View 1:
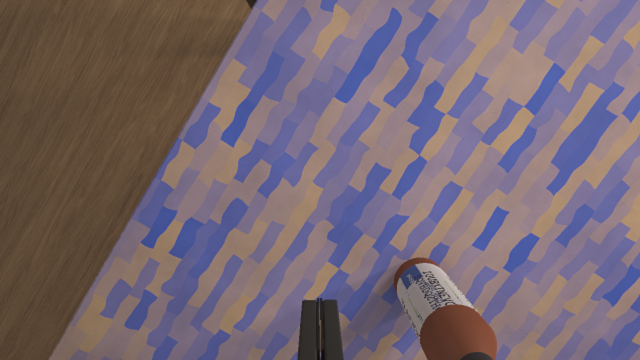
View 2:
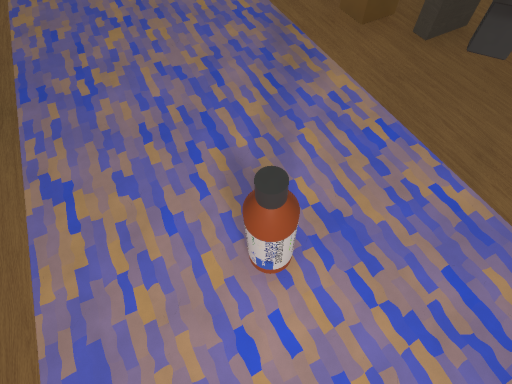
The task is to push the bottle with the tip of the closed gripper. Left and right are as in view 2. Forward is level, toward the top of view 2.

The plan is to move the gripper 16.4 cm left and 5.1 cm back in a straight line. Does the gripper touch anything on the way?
No
